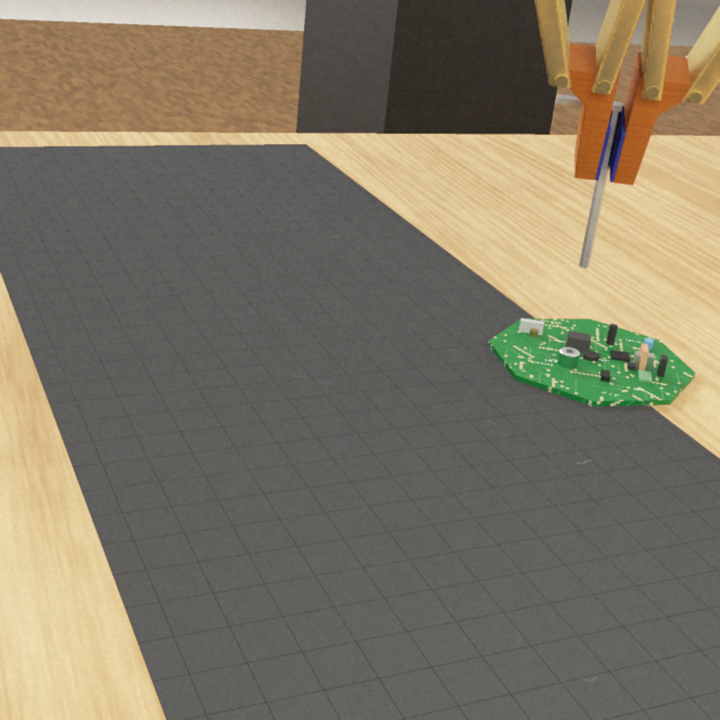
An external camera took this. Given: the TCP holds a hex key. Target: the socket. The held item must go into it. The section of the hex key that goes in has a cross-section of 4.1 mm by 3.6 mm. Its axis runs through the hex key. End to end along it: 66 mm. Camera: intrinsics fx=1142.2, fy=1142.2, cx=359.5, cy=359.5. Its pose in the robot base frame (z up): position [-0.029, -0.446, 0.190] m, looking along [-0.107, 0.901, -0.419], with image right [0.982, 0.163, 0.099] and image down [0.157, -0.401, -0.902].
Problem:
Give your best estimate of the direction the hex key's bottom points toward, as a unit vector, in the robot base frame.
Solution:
[-0.01, 0.00, -1.00]
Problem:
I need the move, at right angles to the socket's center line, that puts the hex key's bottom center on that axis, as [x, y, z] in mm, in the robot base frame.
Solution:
[0.3, -9.6, 0.0]
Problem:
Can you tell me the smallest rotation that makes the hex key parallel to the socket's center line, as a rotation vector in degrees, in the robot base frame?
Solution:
[0, 0, 0]
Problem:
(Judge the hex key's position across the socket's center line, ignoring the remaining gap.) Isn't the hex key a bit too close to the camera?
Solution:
No
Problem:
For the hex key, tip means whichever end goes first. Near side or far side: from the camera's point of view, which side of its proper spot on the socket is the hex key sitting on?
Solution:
Far side
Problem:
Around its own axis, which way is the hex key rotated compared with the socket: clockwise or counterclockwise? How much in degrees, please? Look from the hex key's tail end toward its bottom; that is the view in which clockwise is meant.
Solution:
Unclear from this view: somewhere between 4.0° clockwise and 41.0° counterclockwise. I'd look again from closer, or from another side.
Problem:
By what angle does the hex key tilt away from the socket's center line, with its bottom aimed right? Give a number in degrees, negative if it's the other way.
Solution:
-0.4
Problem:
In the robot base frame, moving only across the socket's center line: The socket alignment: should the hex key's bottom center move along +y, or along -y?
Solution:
-y
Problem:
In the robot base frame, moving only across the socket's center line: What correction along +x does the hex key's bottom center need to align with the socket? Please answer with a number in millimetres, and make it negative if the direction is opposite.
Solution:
+0.3
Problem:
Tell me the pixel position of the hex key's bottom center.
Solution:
[583, 266]
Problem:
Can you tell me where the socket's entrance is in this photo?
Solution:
[570, 351]
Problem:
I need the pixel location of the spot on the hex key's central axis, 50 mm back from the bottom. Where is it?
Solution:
[608, 143]
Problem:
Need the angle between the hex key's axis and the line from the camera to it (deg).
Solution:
71.6°
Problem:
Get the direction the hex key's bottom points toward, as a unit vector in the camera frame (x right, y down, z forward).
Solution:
[-0.11, 0.90, 0.42]
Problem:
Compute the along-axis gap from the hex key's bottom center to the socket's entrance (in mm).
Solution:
32.8 mm
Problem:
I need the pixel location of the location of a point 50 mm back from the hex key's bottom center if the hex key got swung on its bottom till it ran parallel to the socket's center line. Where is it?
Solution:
[607, 143]
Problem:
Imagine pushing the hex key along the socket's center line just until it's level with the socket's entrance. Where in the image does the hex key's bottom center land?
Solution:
[569, 341]
